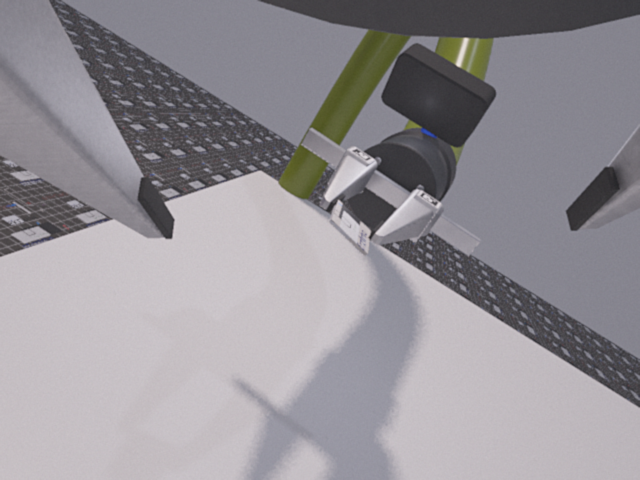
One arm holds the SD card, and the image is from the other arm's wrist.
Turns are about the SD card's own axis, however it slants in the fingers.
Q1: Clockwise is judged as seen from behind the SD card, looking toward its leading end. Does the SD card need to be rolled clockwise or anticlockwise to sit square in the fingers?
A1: clockwise
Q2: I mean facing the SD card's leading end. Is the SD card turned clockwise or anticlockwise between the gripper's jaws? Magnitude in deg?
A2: 14.4° clockwise
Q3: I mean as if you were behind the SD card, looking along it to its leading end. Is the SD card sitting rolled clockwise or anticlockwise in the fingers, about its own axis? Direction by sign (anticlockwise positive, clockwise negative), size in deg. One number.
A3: 14.4
